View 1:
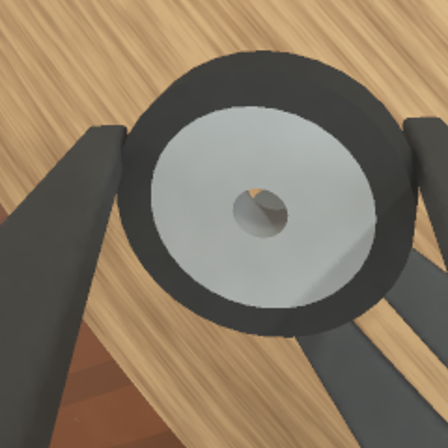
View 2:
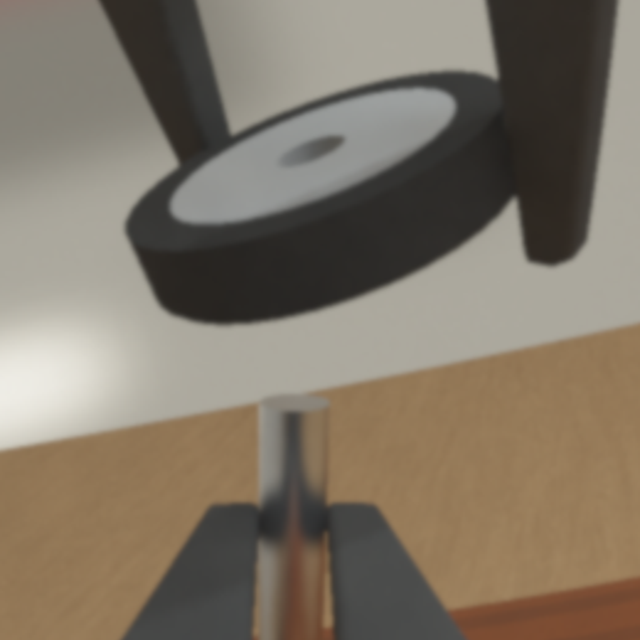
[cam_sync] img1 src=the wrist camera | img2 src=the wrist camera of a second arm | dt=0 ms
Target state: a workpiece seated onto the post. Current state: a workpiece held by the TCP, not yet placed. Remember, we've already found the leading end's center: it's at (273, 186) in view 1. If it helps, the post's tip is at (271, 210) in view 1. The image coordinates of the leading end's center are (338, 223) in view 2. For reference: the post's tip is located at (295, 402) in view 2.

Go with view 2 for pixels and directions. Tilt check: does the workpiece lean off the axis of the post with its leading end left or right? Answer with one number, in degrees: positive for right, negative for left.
21

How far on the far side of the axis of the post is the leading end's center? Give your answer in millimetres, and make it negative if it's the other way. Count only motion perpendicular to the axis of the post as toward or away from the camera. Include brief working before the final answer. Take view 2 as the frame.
Leading end at (338, 223), post at (295, 402)
Gap along the axis ≈ 21.2 mm
Pushed straight on, it lands at (334, 397)
Its miss has a component of 5.3 px to the far side
Scale that way ≈ 2.08 px/mm
Offset = 5.3 / 2.08 = 2.5 mm
Final answer: 2.5

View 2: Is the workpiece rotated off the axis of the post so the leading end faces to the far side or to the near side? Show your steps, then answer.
If it were straight, the workpiece would be seen about 85° from end-on
It's seen about 70° from end-on
Its back end leans 85 - 70 = 15° to the near side, so its leading end points to the far side
Final answer: far side
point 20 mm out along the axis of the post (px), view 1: (260, 216)
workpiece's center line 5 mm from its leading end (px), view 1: (266, 200)
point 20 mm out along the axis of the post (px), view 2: (297, 235)
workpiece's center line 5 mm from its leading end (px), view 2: (324, 186)
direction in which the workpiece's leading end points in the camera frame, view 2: [0.36, 0.87, 0.35]
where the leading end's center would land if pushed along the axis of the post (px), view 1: (283, 184)

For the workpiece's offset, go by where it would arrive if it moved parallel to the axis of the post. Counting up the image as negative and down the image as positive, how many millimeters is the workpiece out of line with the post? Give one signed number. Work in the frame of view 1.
-5.0 mm

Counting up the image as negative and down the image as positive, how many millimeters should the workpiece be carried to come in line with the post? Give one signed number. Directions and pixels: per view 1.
+5.0 mm

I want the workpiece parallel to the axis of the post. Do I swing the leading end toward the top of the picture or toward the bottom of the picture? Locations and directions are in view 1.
down

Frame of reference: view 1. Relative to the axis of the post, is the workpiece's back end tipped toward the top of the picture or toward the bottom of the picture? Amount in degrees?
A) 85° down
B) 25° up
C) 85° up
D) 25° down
D
